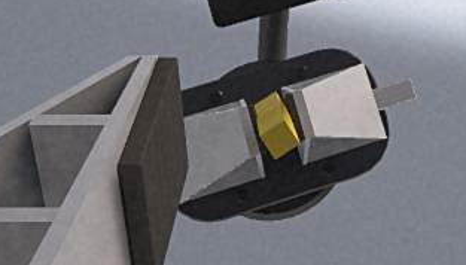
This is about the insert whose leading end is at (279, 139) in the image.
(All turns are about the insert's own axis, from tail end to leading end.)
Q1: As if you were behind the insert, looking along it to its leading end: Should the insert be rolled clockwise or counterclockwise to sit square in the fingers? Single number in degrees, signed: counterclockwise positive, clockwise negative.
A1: 17

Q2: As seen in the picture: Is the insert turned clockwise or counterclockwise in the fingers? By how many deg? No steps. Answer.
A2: 17° counterclockwise
